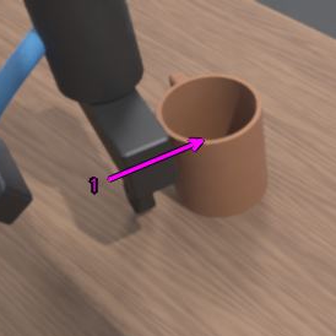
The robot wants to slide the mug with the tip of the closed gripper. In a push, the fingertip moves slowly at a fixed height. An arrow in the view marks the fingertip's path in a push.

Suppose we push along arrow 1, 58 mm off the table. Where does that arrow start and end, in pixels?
From (109, 179) to (201, 141)

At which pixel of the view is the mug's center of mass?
(213, 147)

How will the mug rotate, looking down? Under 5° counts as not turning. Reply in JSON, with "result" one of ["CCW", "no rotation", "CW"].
{"result": "CCW"}
